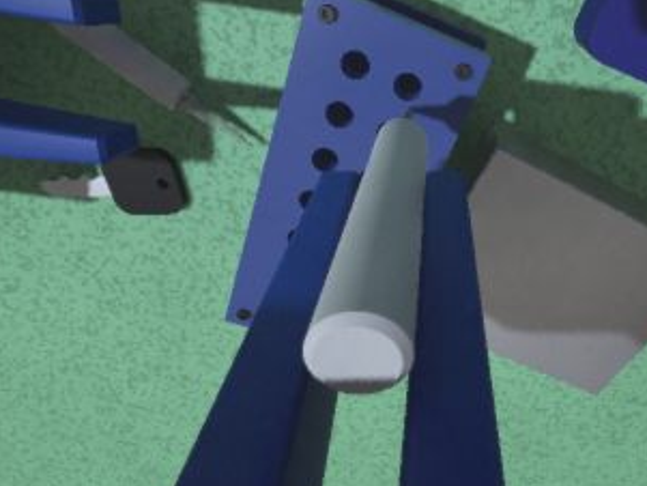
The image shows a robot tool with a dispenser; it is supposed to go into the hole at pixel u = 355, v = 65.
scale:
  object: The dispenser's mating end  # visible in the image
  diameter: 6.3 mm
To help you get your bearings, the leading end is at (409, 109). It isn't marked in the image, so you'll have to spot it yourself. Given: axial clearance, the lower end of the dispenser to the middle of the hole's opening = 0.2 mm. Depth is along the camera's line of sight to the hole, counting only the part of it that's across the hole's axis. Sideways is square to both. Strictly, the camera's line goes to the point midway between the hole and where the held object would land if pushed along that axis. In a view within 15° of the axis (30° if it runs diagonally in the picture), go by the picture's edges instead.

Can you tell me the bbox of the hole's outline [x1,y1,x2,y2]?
[340, 50, 369, 79]
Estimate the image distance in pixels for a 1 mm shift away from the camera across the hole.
3.9
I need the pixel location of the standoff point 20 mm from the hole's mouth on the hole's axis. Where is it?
(337, 86)
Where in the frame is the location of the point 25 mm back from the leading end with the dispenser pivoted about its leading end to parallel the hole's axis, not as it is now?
(398, 144)
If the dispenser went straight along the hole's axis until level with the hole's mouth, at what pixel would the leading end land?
(409, 108)
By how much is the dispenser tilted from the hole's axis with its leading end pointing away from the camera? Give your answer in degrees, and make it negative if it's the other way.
3
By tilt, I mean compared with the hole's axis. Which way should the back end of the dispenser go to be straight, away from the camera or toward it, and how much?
Away from the camera, 3 degrees.
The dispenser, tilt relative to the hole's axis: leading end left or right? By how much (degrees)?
left, 1°
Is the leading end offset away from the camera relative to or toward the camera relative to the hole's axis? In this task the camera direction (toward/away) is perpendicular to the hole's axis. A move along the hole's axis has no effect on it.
away
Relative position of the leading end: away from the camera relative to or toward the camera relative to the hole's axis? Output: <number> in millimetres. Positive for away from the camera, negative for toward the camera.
2.7
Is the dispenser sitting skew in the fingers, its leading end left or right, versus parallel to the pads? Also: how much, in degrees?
left, 2°
